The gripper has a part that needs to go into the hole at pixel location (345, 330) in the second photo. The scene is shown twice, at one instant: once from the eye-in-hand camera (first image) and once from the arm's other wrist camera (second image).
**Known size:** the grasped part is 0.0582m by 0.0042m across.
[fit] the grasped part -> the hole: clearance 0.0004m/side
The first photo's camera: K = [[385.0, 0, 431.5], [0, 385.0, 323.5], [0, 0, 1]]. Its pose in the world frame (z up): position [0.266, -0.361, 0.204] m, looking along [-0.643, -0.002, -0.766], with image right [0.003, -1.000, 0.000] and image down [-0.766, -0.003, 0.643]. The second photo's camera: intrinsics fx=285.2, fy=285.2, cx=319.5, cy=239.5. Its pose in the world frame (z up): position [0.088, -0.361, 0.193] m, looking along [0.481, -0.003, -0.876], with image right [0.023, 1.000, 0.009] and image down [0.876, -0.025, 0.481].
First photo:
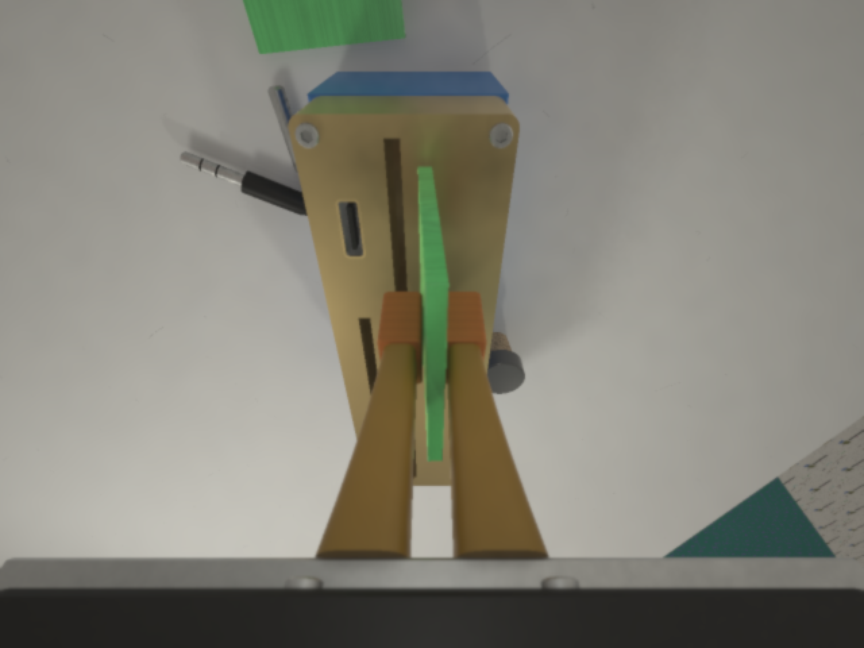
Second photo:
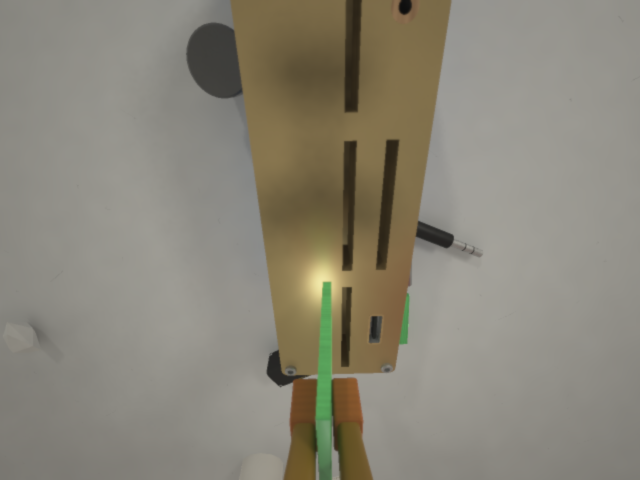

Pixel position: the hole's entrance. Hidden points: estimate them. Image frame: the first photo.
(397, 230)

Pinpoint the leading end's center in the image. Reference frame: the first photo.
(425, 252)

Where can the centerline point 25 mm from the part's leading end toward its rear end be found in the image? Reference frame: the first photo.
(428, 294)

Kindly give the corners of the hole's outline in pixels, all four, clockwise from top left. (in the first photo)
(383, 138), (399, 138), (407, 299), (395, 299)

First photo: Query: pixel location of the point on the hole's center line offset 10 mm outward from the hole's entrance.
(395, 244)

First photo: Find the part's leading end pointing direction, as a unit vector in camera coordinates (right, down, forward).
[-0.05, -0.64, 0.76]

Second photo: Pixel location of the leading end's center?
(327, 326)

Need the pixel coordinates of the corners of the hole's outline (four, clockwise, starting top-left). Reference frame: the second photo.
(341, 287), (351, 286), (349, 366), (340, 366)

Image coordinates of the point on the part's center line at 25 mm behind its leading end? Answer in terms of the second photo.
(326, 368)

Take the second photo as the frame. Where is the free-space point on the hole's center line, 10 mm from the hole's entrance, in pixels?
(347, 345)

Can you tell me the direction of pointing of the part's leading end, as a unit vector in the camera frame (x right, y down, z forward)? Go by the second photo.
[0.04, -0.48, 0.88]

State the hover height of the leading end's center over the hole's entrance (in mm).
3.3

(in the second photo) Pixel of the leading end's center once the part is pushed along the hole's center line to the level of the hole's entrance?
(327, 321)

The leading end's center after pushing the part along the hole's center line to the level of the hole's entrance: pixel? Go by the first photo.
(425, 247)

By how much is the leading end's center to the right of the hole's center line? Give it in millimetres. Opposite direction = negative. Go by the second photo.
-9.3

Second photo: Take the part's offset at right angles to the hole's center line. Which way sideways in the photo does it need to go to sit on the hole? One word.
right

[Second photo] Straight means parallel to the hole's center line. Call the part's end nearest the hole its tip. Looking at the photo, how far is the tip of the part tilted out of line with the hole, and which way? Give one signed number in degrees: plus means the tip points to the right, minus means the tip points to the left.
3°

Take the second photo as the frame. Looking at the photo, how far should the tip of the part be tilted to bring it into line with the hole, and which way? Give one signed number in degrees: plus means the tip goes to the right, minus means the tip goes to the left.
-3°

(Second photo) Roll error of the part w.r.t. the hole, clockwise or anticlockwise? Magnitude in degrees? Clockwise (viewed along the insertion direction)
0 deg

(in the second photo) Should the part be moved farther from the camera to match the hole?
Yes

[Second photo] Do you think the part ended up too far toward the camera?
Yes

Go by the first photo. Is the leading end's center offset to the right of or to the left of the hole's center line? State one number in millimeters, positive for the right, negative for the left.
+10.5
